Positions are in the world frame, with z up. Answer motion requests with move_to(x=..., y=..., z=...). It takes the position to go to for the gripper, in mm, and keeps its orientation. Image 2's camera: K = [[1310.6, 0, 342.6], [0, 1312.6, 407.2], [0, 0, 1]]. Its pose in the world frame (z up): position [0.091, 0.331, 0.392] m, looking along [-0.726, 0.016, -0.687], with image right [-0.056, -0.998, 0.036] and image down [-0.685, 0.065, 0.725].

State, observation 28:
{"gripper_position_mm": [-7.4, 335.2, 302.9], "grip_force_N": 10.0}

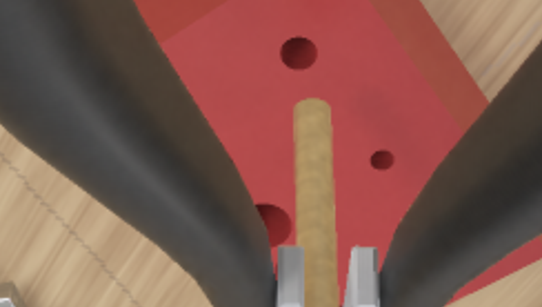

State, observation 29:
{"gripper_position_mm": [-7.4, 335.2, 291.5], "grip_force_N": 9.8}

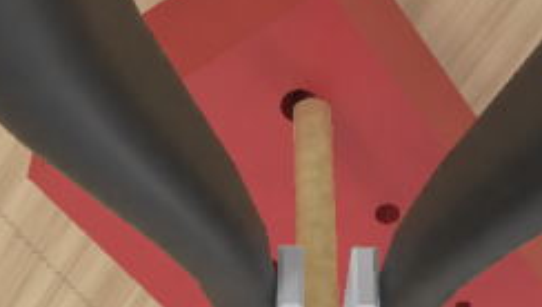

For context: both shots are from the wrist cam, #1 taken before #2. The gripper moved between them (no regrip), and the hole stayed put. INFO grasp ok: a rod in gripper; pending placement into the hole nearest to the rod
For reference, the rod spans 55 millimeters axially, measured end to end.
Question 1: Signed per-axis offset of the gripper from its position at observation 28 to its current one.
[0.0, 0.0, -11.4]
